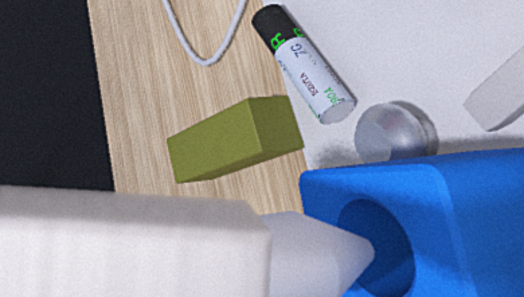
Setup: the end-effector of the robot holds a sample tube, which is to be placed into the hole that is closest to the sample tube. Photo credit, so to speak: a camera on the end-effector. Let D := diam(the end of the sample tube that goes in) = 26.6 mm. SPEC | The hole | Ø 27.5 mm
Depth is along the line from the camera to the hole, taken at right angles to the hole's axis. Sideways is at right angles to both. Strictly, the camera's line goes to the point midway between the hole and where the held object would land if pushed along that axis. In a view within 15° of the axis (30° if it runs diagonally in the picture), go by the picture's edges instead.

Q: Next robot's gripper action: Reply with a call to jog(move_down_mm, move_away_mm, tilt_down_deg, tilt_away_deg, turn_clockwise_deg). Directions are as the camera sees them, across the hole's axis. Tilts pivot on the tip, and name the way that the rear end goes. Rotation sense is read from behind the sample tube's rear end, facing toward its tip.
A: jog(0.0, 0.0, 0, 0, 0)
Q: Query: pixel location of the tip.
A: (364, 249)
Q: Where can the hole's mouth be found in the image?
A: (367, 249)
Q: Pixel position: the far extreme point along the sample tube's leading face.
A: (356, 251)
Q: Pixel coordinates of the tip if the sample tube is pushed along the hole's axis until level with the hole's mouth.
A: (367, 249)
